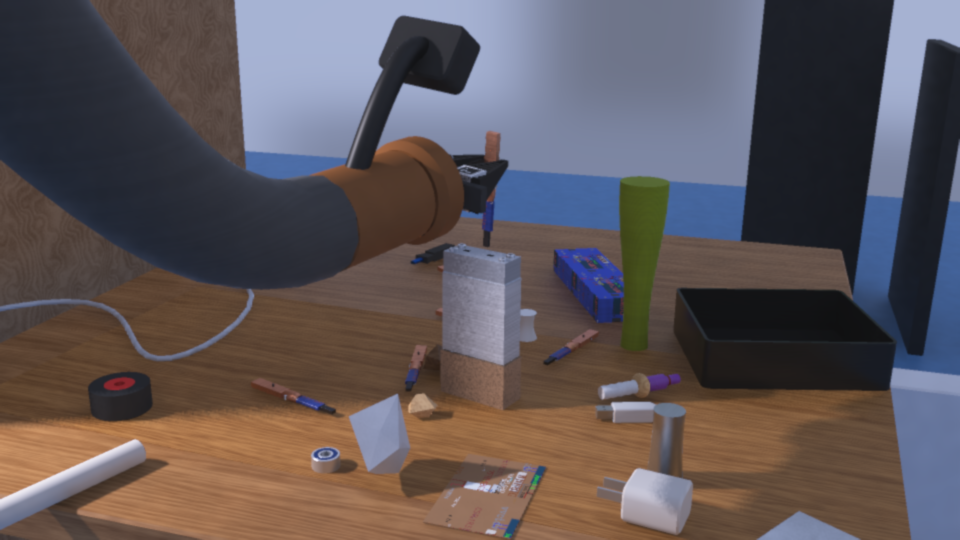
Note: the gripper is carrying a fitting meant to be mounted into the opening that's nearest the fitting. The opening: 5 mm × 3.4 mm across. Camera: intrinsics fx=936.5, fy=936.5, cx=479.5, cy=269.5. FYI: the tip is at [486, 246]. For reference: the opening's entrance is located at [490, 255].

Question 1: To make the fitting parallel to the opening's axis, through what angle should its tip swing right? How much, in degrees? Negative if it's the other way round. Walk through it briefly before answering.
Tip at [486, 246]
50 mm back along its center line: [490, 180]
If it were straight, that would be at [487, 178]
The difference has a component of 3.4 px right
At about 1.42 px/mm, that's 3.4 / 1.42 = 2.4 mm
Its upper end leans asin(2.4 / 50) = 3° that way, so its tip points left
Answer: 3

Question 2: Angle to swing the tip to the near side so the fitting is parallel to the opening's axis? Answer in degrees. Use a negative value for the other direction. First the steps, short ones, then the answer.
If it were straight, the fitting would be seen about 74° from end-on
It's seen about 69° from end-on
Its upper end leans 74 - 69 = 5° to the near side, so its tip points to the far side
Answer: 5

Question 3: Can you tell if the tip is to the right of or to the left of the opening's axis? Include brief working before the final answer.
Tip at [486, 246], opening at [490, 255]
Gap along the axis ≈ 7.6 mm
Pushed straight in, it lands at [486, 256]
Its miss has a component of 4.3 px left
Scale that way ≈ 1.37 px/mm
Offset = 4.3 / 1.37 = 3.1 mm
Answer: left
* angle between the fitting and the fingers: 90°
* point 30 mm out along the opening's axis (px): [490, 215]
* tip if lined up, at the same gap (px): [490, 245]
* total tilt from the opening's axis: 6°
